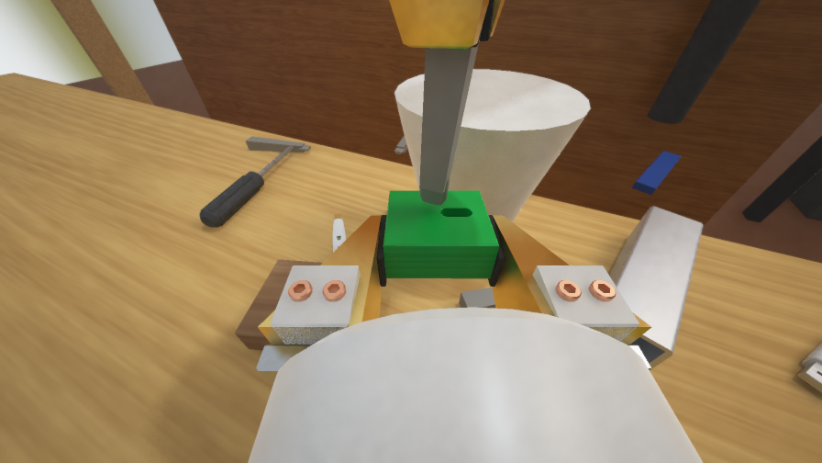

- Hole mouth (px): (456, 211)
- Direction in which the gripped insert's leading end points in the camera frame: [-0.06, 0.74, 0.67]
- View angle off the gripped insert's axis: 54.6 degrees
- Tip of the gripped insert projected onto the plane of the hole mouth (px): (431, 207)

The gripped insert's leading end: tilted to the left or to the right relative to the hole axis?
Left

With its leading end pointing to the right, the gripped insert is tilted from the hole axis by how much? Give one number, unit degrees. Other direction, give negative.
-3.5

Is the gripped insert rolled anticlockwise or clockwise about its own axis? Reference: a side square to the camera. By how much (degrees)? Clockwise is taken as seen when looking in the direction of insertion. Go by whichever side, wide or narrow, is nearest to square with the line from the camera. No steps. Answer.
Clockwise, 12.6 degrees

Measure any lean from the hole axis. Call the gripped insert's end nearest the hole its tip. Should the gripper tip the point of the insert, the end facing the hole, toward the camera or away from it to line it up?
Toward the camera

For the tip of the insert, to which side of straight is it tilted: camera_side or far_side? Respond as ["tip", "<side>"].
["tip", "far_side"]

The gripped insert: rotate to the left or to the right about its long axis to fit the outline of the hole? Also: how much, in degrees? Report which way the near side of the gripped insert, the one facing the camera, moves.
Right, 20.0 degrees
